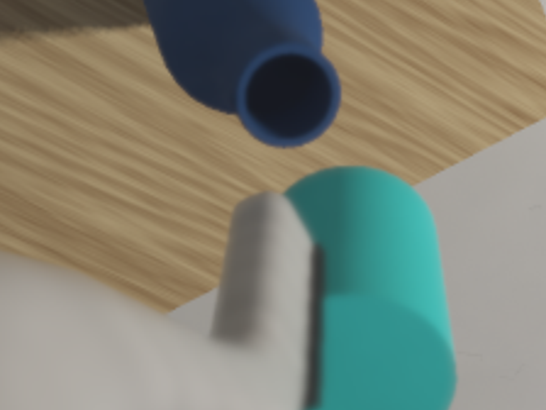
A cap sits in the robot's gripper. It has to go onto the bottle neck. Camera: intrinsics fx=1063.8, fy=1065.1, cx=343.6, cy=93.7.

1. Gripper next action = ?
Tilt the cap's rear end 13° to the right and 11° toward the top of the picture, pivoting on its leading end. Shift the cap 4.4 mm to the left and 12.4 mm toward the top of the picture. Then guide it straight on.
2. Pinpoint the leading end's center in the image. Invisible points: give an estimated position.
(350, 239)
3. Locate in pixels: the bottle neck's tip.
(288, 96)
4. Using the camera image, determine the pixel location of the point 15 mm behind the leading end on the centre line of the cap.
(351, 340)
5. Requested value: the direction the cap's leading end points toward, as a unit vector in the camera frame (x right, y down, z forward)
[0.00, -0.43, 0.90]
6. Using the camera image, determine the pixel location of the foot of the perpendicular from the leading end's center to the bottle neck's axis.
(302, 115)
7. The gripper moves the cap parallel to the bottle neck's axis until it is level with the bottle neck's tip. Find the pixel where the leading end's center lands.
(334, 213)
